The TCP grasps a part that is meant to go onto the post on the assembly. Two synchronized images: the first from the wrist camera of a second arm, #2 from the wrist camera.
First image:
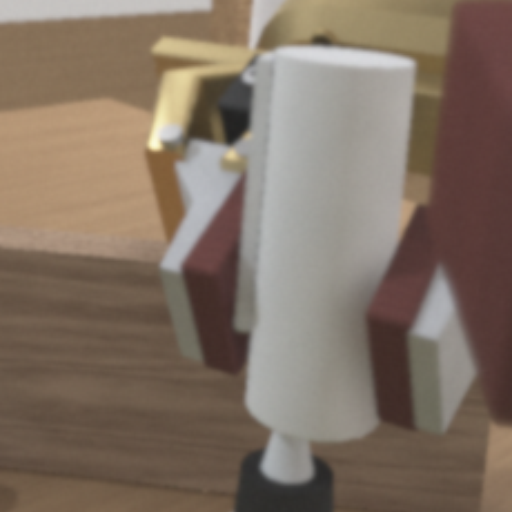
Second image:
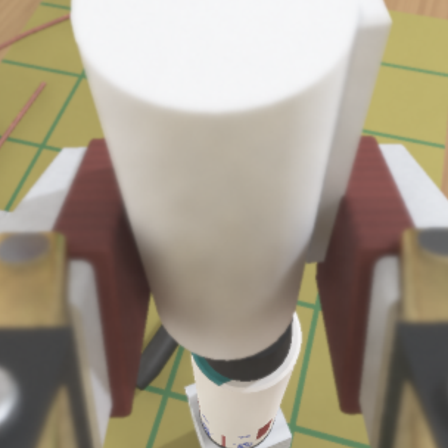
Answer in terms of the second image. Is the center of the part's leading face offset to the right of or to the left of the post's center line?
left
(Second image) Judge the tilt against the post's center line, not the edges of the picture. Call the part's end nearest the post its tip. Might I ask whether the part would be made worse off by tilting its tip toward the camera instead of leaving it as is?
Yes
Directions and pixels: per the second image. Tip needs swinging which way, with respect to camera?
Away from the camera.
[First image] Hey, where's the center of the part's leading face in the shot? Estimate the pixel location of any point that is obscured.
(312, 408)
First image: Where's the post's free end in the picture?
(290, 426)
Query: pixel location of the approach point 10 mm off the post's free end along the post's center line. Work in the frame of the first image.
(296, 363)
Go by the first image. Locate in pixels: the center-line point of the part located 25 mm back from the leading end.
(327, 248)
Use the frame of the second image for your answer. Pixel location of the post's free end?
(248, 298)
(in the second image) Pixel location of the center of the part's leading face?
(226, 288)
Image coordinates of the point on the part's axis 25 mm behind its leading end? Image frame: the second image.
(223, 200)
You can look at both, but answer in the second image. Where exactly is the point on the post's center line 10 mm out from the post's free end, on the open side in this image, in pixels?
(251, 272)
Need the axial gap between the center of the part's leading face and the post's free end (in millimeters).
4
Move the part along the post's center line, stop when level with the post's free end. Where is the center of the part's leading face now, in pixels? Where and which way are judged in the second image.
(226, 297)
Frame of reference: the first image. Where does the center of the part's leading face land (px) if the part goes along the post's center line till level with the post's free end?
(310, 432)
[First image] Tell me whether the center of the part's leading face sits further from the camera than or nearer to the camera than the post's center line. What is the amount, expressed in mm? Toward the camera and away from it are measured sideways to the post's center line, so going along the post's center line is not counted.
1 mm nearer
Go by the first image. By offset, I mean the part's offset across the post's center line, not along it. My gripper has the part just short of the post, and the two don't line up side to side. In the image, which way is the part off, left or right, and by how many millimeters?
Right, 3 mm
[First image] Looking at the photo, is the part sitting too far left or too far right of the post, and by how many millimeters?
Too far right, 3 mm
